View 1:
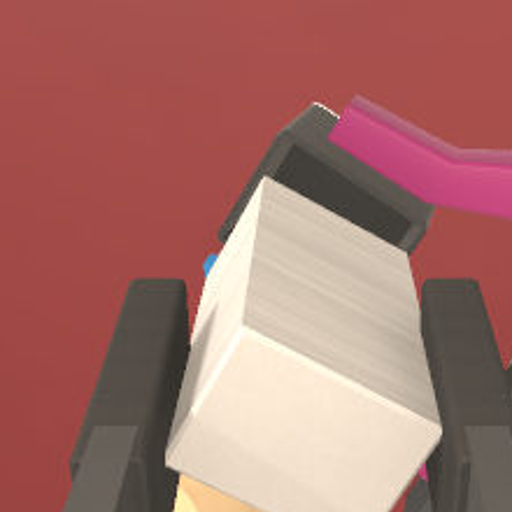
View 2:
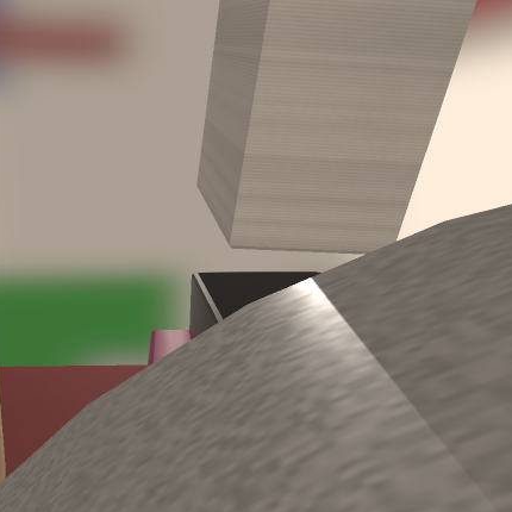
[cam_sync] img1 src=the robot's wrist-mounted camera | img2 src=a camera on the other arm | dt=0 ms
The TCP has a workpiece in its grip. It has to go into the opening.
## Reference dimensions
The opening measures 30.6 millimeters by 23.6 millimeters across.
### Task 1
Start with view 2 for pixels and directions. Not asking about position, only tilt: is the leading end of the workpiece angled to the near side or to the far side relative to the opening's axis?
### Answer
far side
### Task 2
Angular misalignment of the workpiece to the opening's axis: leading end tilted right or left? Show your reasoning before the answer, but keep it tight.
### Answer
Leading end at (278, 218)
20 mm back along its center line: (307, 78)
If it were straight, that would be at (290, 79)
The difference has a component of 16.6 px right
At about 7.46 px/mm, that's 16.6 / 7.46 = 2.2 mm
Its rear end leans asin(2.2 / 20) = 6° that way, so its leading end points left
=> left
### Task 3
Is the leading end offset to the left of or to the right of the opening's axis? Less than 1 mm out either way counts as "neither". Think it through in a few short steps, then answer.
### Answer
Leading end at (278, 218), opening at (280, 294)
Gap along the axis ≈ 12.9 mm
Pushed straight in, it lands at (271, 296)
Its miss has a component of 9.0 px left
Scale that way ≈ 6.3 px/mm
Offset = 9.0 / 6.3 = 1.4 mm
=> left
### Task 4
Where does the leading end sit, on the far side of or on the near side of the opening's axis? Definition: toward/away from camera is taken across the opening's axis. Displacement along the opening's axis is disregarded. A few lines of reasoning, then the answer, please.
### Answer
View 2: leading end at (278, 218), opening at (280, 294)
View 1: leading end at (306, 264), opening at (319, 232)
Let g be the gap along the axis, d the offset away from view 2's camera, and s the offset to the right in view 2
s ≈ -1.4 mm
In view 2 it looks 12.0 mm out along the axis: 0.96 g + 0.27 d = 12.0
In view 1 it looks 1.2 mm across the axis (right is positive): -0.96 d + 0.27 s = 1.2
Solving: g = 13.0 mm, d = -1.6 mm
=> near side
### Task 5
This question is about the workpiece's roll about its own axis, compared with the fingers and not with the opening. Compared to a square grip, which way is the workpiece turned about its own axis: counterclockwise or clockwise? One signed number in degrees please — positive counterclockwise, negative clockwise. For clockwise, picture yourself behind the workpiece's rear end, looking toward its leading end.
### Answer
-30
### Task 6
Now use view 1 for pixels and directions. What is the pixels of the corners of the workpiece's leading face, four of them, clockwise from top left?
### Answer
(266, 179), (401, 253), (343, 343), (211, 275)
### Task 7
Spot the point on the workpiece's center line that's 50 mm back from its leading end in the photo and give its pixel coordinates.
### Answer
(303, 393)
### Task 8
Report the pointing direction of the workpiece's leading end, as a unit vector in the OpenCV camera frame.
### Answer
[0.00, -0.41, 0.91]
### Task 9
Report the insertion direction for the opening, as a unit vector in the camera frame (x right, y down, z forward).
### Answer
[0.19, -0.36, 0.91]
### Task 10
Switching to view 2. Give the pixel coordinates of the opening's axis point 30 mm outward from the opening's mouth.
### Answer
(298, 101)
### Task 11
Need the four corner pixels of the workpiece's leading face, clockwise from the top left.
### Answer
(200, 190), (311, 196), (383, 255), (232, 248)
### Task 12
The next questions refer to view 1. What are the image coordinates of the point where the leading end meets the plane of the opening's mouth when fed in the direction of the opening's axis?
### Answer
(319, 243)
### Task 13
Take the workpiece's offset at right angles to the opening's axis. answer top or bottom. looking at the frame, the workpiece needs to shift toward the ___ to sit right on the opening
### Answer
top
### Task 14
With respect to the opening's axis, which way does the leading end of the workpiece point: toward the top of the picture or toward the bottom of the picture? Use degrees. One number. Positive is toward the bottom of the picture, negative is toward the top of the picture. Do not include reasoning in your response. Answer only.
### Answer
-3
